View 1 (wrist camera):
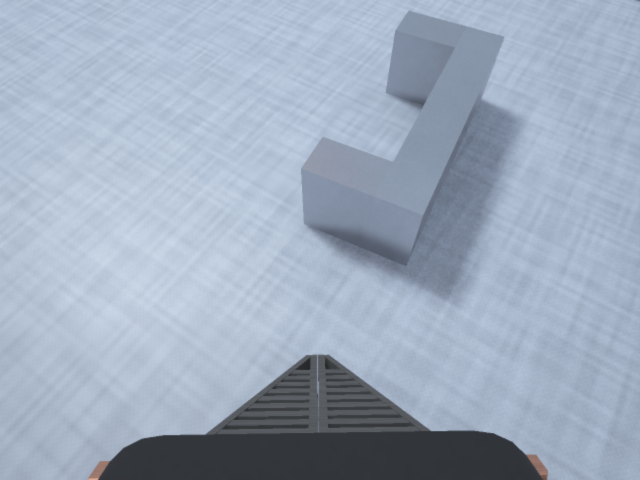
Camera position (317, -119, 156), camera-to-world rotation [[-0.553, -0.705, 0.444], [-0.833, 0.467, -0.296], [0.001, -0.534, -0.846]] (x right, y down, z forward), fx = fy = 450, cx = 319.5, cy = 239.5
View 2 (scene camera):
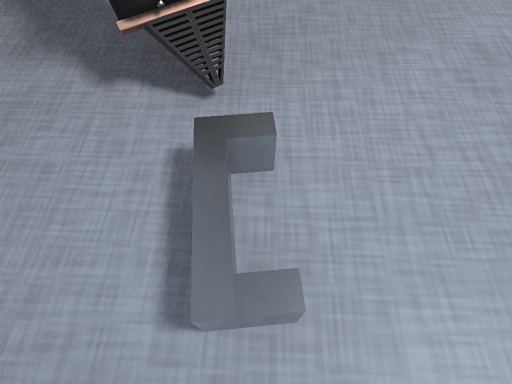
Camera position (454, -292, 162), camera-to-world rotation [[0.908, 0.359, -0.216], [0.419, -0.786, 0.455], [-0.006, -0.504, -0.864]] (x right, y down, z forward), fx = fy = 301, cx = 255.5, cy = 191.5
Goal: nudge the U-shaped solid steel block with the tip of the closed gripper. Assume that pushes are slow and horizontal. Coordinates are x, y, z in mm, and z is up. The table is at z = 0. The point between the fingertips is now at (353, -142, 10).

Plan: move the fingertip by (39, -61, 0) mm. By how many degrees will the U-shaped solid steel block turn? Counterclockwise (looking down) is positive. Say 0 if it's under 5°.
0
